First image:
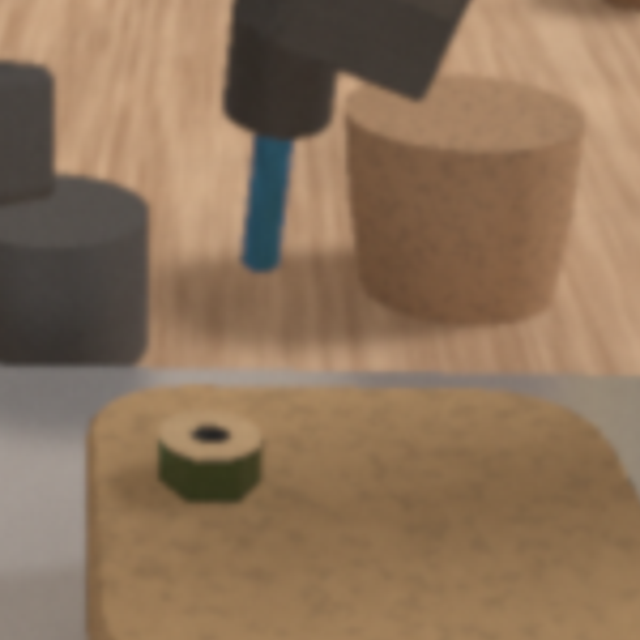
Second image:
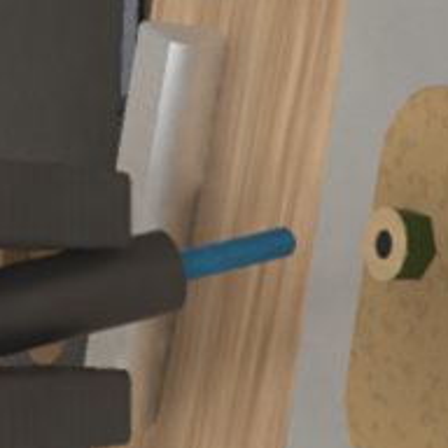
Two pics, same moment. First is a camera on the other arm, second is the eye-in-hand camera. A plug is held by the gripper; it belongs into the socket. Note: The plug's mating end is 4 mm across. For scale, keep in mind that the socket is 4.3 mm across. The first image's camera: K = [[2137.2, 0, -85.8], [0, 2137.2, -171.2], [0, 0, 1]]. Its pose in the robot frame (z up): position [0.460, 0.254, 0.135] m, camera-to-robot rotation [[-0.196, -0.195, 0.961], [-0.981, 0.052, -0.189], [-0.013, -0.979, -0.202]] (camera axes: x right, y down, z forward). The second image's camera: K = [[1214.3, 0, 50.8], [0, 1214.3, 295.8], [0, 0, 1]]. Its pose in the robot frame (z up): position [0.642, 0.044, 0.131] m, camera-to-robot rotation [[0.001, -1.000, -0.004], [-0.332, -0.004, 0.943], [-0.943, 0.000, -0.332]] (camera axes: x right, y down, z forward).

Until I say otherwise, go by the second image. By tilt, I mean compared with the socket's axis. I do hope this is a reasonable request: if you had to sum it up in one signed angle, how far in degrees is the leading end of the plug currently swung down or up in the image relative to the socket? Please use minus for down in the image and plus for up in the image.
+13°
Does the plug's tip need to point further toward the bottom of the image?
Yes
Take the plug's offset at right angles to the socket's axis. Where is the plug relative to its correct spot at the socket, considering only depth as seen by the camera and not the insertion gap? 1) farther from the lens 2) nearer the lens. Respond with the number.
2
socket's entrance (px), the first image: (210, 434)
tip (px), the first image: (259, 265)
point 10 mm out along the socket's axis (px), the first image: (211, 341)
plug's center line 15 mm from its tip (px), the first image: (274, 136)
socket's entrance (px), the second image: (383, 244)
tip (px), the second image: (290, 240)
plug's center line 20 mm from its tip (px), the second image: (152, 274)
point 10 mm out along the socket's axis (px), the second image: (320, 243)
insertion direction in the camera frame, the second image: [0.94, 0.00, 0.33]
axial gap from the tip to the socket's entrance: 0.0176 m
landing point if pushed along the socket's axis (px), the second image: (405, 242)
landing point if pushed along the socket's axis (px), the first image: (256, 429)
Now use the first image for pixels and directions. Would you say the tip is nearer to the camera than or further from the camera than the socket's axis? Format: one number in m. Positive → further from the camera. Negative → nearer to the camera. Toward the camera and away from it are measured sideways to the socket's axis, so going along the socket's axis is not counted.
0.0017
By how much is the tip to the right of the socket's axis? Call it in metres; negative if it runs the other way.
0.0045
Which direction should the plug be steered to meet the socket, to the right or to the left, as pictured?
It should be steered to the left.
